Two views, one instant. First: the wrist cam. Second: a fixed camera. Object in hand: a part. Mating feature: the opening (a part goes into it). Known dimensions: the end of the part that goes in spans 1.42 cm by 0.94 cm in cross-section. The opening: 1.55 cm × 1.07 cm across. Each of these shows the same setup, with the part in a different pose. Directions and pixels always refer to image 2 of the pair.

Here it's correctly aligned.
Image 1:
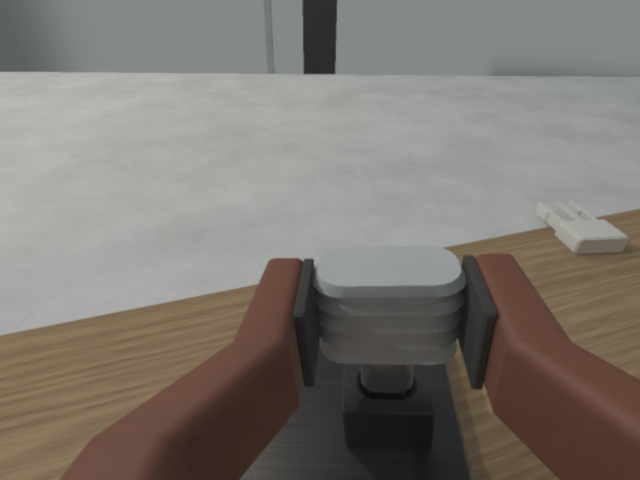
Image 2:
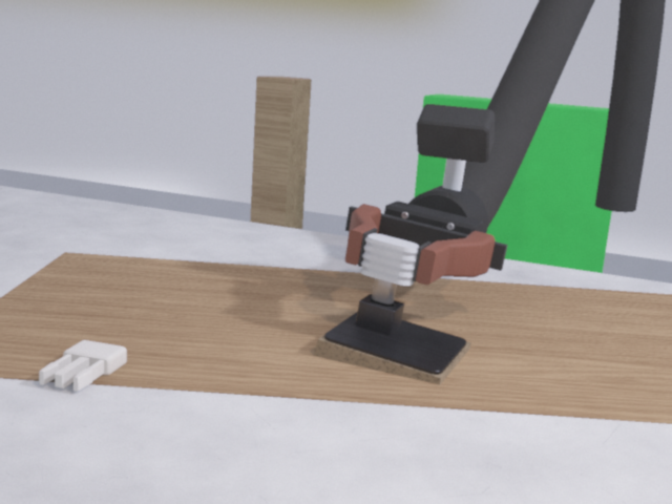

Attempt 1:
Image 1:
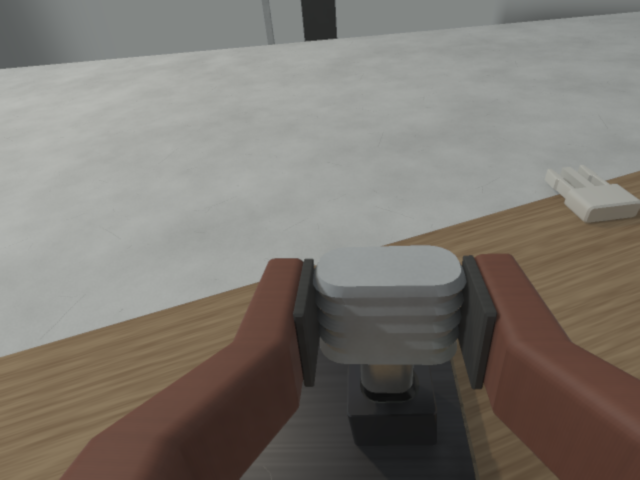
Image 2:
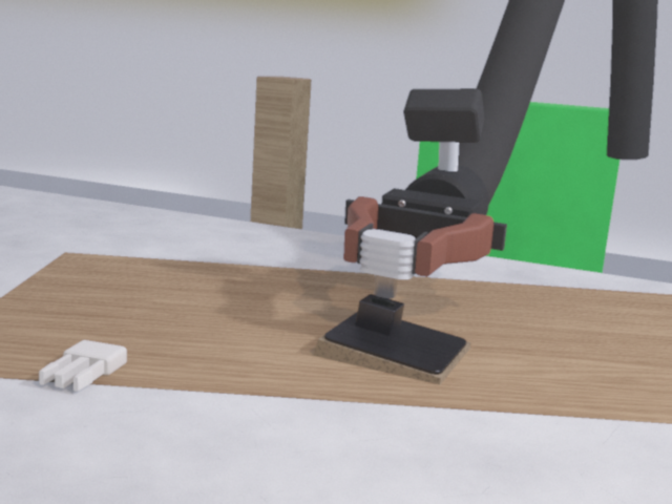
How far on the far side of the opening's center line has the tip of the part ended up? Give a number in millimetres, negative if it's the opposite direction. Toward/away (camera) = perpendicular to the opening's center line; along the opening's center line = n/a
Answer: 1.3

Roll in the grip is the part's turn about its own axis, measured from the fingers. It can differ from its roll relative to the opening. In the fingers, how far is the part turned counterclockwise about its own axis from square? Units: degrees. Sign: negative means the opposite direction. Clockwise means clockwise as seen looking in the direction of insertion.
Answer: 0

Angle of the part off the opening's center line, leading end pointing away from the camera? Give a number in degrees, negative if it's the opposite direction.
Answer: 4

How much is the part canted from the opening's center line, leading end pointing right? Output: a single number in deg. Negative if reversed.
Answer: 6
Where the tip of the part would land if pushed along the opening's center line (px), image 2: [383, 301]
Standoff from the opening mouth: 4.4 mm

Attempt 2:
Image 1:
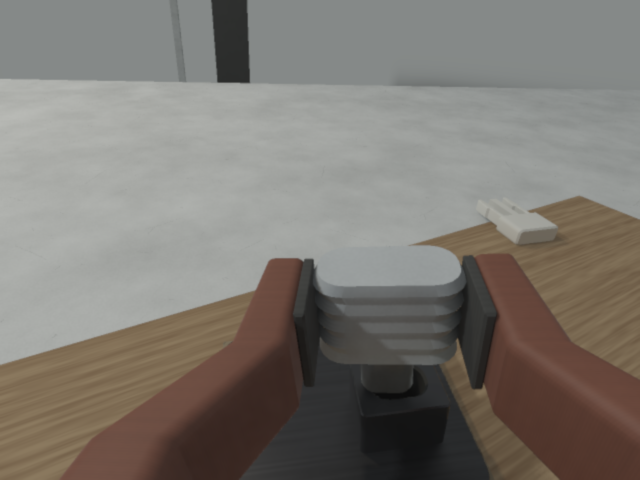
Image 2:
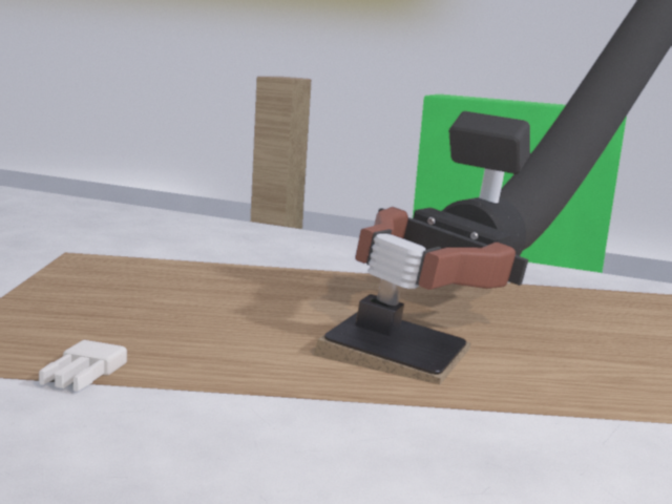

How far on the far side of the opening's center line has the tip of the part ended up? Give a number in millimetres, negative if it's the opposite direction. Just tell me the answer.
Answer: -0.9

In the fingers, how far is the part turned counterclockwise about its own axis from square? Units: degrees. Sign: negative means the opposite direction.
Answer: 0

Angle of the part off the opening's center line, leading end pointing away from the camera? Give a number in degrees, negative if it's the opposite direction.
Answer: 0

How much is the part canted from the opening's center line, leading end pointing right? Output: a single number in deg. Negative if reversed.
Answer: -3
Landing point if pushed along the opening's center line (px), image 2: [386, 303]
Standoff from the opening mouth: 1.3 mm

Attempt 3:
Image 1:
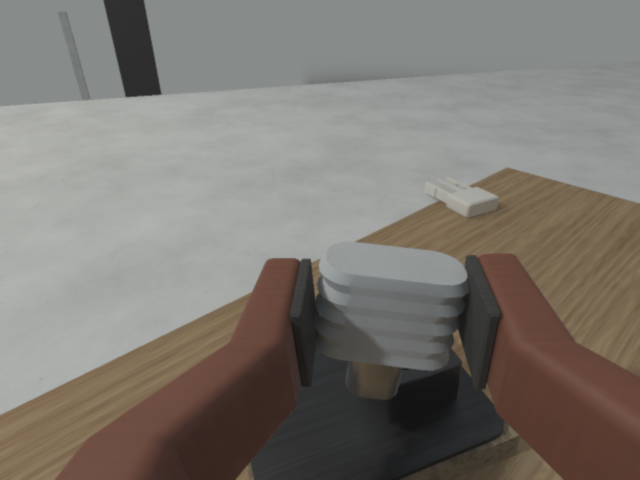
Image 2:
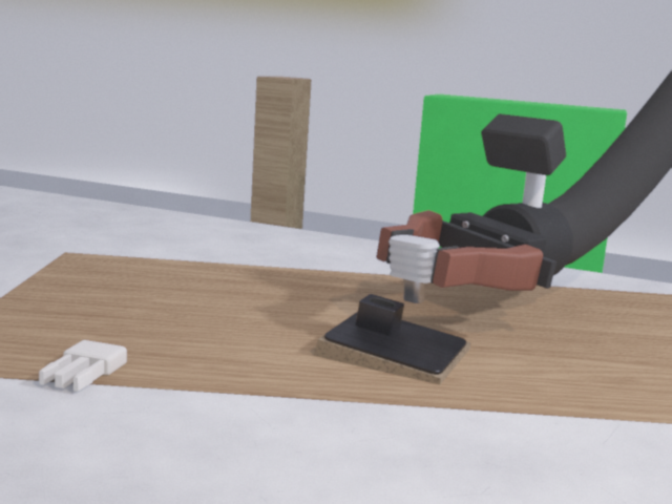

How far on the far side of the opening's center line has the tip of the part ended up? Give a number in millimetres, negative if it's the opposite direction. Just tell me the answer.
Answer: 3.9

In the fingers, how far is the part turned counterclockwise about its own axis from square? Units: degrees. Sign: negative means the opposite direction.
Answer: 0

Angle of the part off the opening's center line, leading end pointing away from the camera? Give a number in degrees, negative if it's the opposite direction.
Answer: -2

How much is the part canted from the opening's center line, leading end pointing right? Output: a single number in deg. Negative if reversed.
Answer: 11
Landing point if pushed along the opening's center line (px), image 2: [413, 305]
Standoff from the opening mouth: 3.6 mm

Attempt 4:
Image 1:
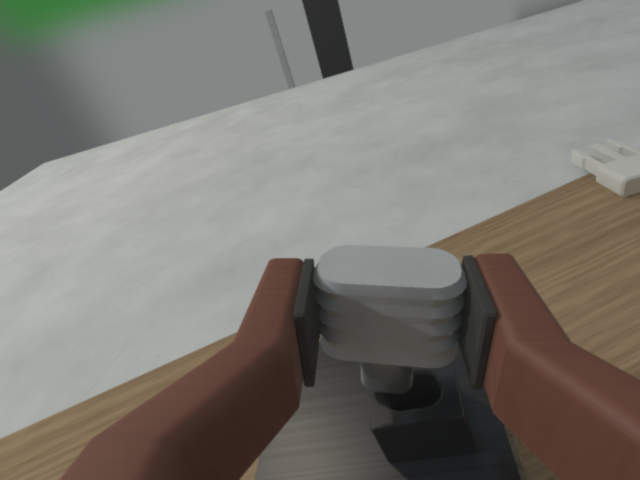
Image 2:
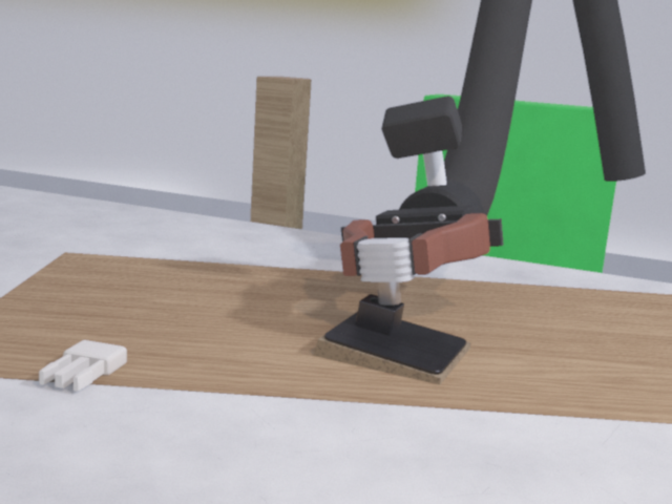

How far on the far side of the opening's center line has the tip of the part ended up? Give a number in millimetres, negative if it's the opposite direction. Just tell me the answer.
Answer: -5.0

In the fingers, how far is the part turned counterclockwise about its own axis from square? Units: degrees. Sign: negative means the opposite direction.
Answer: -6

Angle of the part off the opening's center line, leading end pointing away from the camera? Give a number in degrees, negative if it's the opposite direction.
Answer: -4

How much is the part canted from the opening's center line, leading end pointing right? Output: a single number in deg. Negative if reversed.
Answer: 16
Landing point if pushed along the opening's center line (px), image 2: [389, 305]
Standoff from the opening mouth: 2.1 mm
